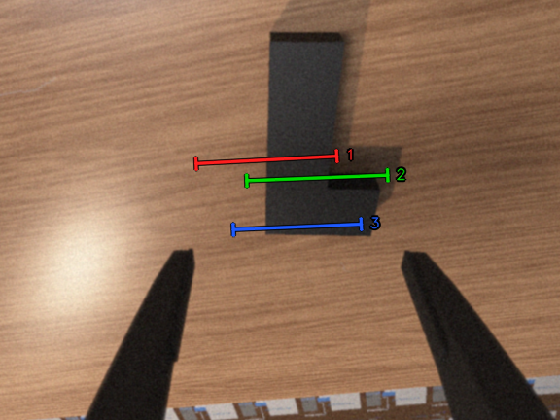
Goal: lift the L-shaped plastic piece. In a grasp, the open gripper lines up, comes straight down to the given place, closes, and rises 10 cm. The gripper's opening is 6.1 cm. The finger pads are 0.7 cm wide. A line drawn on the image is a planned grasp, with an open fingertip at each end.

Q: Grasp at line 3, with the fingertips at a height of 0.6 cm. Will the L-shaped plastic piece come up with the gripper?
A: No
